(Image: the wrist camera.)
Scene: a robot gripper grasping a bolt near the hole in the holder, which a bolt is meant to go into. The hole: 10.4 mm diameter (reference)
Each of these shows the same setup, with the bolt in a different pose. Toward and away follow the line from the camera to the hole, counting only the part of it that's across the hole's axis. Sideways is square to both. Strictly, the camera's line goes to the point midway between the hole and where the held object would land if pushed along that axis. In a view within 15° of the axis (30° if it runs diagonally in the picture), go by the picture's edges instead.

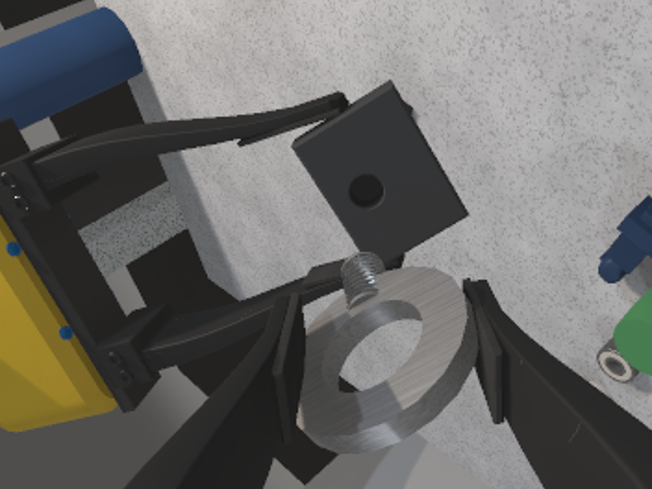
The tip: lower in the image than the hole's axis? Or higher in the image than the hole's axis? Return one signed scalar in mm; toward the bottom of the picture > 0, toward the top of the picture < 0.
4.6
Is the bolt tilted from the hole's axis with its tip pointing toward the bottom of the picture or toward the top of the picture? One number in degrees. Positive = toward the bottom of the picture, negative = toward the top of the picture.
-15
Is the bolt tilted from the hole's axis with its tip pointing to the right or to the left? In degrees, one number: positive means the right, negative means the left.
-6
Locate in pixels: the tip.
(362, 268)
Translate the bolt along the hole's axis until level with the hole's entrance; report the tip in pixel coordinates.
(362, 207)
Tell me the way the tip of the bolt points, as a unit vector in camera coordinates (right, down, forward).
[-0.16, -0.57, 0.81]
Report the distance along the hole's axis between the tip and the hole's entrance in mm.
Hard to tell from nearly end-on: probably 41 to 63 mm. A side view would help.

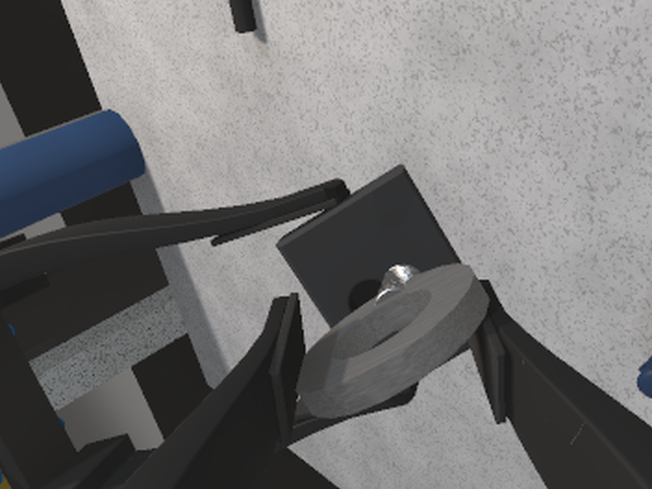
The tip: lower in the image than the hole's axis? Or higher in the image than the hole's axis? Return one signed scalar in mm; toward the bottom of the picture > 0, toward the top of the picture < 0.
-5.3
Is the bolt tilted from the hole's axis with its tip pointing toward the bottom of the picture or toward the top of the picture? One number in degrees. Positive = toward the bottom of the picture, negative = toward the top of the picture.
-8
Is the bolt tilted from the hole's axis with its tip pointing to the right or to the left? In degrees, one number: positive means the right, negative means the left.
8
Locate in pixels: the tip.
(404, 283)
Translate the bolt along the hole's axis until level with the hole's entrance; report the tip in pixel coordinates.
(403, 279)
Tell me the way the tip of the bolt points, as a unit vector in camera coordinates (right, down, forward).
[0.09, -0.33, 0.94]
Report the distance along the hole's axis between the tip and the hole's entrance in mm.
Hard to tell from nearly end-on: probably 0 to 10 mm. A side view would help.

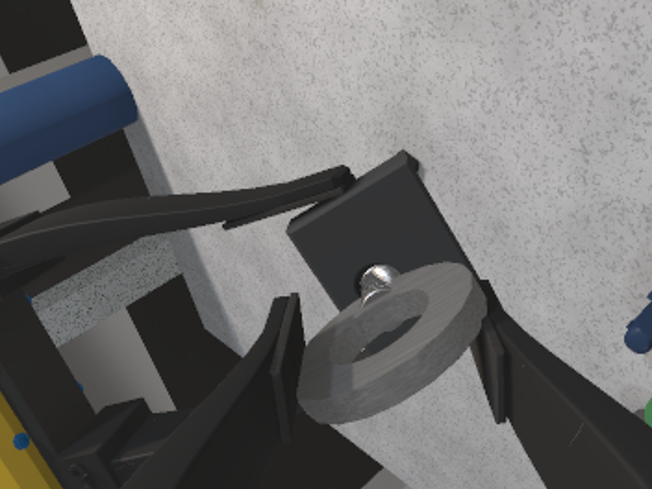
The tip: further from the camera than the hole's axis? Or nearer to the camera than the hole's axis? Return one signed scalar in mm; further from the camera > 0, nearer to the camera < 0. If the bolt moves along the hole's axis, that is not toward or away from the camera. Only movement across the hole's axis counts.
-4.8
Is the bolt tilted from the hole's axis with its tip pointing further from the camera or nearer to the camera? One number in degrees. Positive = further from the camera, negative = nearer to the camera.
-3
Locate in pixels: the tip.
(382, 284)
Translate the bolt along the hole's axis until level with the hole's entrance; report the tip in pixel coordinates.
(380, 265)
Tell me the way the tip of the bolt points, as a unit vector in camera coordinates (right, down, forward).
[-0.06, -0.34, 0.94]
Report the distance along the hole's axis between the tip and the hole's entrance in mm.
15.7 mm

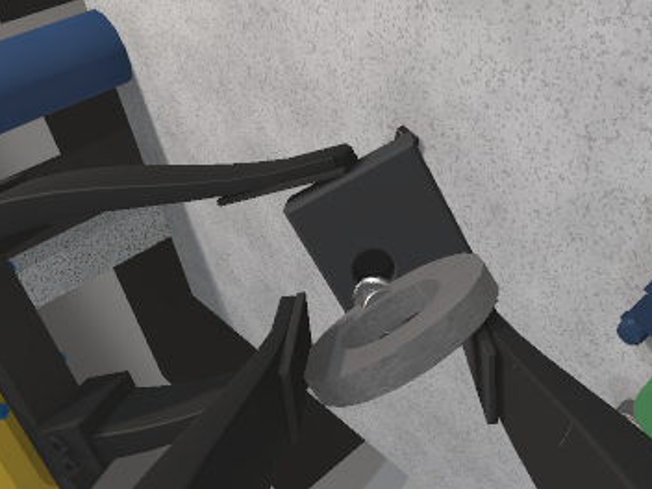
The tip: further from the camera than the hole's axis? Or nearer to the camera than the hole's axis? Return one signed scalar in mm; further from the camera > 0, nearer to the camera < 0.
2.8
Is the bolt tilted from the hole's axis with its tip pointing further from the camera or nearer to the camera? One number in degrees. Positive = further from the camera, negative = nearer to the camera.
9
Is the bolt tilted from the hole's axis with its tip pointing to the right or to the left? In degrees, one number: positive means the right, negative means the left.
-9
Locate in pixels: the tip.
(373, 296)
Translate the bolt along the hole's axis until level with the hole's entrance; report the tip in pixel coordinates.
(373, 280)
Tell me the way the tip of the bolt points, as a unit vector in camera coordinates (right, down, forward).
[-0.20, -0.16, 0.97]
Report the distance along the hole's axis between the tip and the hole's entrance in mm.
11.3 mm

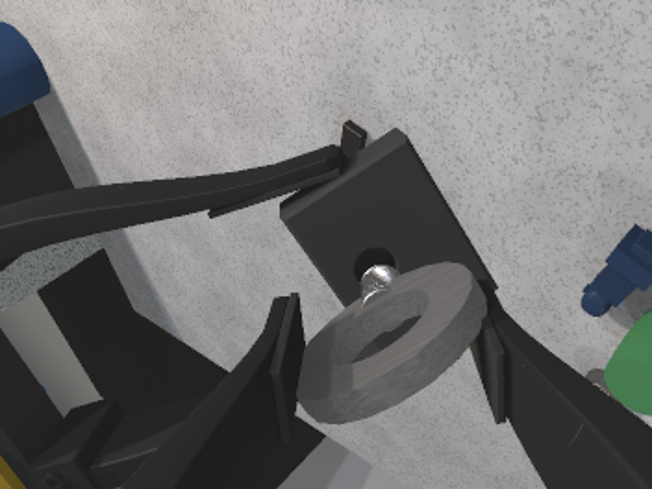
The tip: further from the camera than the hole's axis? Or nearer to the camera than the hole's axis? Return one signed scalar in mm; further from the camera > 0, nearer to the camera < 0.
0.0
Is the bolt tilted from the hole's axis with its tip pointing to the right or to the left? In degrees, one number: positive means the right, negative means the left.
7
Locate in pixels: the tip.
(382, 284)
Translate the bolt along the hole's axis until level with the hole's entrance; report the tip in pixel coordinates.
(375, 269)
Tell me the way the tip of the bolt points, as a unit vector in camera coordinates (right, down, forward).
[-0.06, -0.34, 0.94]
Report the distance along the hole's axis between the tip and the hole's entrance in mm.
10.9 mm

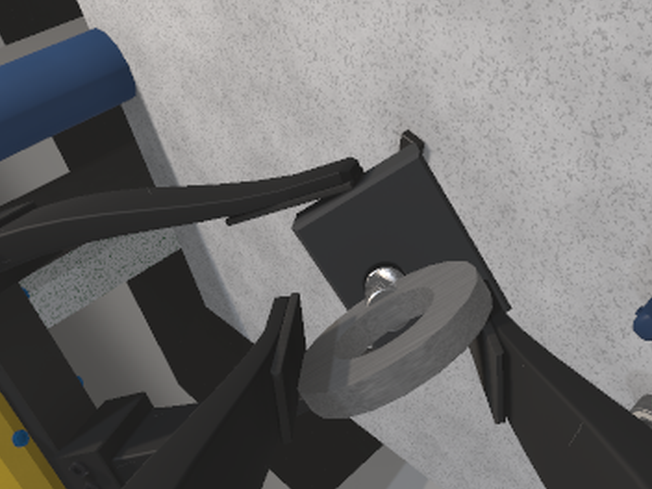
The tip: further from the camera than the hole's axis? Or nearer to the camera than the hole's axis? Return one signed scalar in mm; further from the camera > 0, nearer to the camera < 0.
-2.2
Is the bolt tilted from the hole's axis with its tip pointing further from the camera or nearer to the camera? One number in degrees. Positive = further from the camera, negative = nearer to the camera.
2
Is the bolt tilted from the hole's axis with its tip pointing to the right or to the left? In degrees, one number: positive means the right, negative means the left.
0
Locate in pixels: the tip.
(386, 286)
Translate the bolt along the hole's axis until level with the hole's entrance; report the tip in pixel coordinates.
(385, 274)
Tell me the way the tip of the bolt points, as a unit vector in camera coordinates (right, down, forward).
[-0.06, -0.30, 0.95]
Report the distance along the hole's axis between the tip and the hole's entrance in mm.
8.9 mm

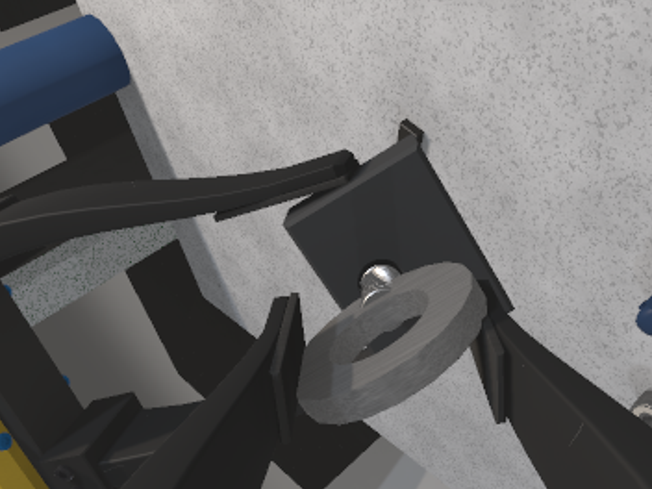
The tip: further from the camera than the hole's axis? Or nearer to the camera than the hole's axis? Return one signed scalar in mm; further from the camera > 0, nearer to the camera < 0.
0.0
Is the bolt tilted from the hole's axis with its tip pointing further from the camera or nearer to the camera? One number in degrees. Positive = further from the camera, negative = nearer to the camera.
0
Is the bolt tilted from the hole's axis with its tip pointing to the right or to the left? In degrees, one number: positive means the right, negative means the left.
0
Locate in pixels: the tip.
(382, 284)
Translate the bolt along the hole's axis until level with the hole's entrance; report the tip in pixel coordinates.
(381, 282)
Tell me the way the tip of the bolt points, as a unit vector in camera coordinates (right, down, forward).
[-0.06, -0.34, 0.94]
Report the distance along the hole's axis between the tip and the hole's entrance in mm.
1.3 mm
